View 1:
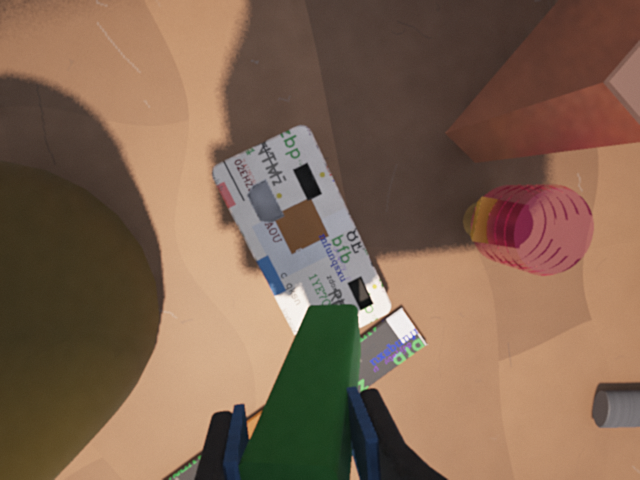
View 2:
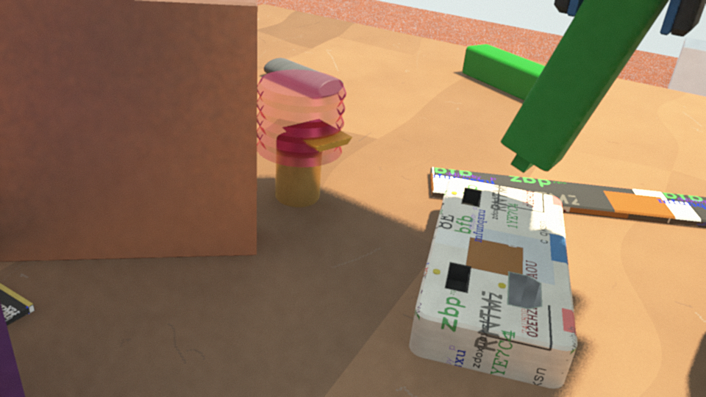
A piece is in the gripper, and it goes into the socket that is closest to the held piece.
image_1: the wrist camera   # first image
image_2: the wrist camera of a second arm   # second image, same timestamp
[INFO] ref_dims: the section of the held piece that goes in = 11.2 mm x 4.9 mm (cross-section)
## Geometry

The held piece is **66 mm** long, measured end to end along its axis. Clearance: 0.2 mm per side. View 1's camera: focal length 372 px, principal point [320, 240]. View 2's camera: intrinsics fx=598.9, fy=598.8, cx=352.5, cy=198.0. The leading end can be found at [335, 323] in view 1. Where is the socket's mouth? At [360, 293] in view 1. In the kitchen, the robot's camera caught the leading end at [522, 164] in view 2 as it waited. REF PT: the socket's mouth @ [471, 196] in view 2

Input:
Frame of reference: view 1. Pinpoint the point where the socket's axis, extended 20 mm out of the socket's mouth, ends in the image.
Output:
[375, 310]
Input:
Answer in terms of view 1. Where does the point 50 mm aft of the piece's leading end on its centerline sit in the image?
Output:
[308, 436]
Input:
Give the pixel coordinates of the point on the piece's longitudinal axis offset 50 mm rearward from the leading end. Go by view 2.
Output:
[619, 12]
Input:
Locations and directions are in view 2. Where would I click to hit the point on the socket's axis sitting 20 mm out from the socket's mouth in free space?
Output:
[483, 140]
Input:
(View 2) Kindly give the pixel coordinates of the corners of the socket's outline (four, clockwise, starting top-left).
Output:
[465, 187], [481, 190], [478, 206], [462, 203]
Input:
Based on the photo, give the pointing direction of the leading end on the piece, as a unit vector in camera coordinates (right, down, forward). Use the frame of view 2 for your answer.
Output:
[-0.36, 0.77, 0.53]
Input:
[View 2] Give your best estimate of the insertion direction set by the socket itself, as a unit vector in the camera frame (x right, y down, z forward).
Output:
[-0.08, 0.87, 0.49]
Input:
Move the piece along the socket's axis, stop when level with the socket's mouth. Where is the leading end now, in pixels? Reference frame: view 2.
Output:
[512, 204]
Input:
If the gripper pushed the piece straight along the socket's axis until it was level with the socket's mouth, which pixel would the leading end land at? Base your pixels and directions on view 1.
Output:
[329, 309]
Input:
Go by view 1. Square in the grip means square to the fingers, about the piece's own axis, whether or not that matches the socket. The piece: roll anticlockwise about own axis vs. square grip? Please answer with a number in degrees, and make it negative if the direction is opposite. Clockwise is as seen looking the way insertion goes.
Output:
0.7
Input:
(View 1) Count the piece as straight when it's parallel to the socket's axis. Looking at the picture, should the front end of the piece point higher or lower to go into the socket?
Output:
lower
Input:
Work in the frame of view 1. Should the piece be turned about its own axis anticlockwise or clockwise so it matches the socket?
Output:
anticlockwise
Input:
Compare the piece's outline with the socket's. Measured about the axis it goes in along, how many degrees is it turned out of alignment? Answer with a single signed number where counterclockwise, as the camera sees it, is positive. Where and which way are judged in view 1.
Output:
-20.5 degrees
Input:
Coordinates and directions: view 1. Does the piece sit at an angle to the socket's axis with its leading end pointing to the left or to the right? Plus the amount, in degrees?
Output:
right, 15.7°
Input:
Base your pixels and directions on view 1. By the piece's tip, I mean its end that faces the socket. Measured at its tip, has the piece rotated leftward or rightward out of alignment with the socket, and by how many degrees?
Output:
Rightward, 15.7°
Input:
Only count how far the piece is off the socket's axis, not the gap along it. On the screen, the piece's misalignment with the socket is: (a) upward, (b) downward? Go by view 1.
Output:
(b) downward
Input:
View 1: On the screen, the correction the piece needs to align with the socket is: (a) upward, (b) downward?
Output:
(a) upward
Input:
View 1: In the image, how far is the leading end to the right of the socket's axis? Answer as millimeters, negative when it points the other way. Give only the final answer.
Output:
-11.8
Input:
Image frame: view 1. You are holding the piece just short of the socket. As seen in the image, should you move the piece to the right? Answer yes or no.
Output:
Yes
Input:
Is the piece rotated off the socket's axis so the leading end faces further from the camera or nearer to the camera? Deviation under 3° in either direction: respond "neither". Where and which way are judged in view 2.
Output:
neither
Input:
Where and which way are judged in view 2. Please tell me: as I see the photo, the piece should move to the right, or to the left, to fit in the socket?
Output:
To the left
